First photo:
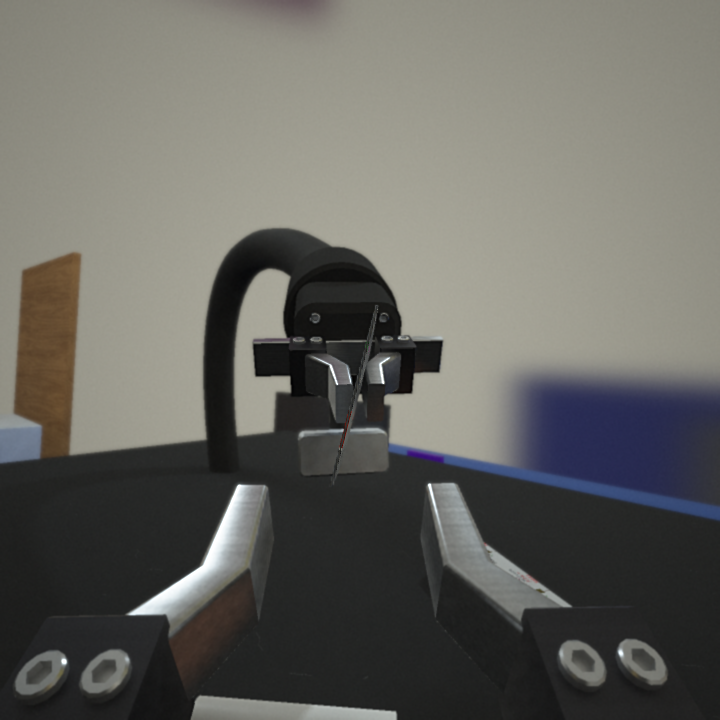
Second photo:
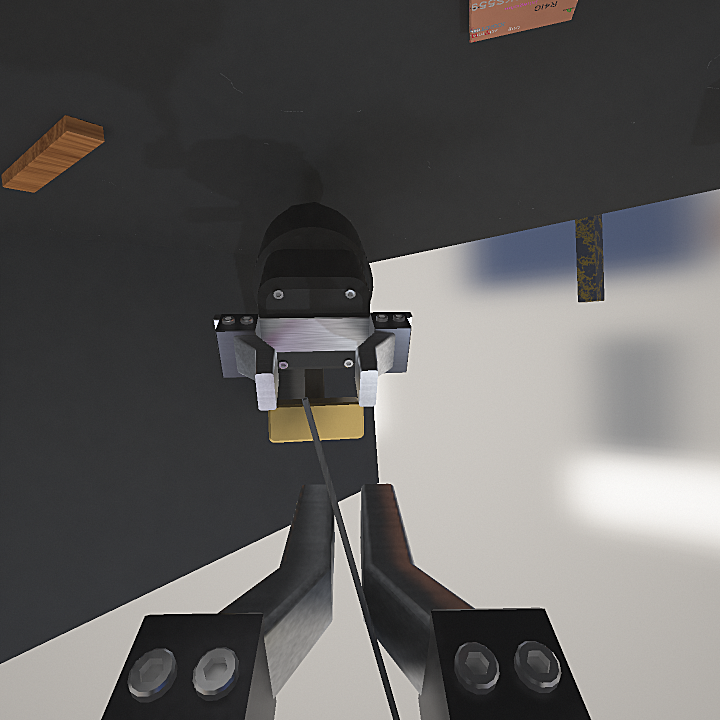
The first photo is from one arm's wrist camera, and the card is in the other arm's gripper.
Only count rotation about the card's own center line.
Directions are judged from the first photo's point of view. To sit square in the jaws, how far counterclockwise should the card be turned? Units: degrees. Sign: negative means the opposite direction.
+16.3
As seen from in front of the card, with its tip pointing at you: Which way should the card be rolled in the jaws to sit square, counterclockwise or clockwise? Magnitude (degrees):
Counterclockwise, 16.3°
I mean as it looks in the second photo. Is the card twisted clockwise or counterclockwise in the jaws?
Counterclockwise
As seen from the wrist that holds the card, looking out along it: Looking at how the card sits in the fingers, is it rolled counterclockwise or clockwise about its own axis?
Counterclockwise
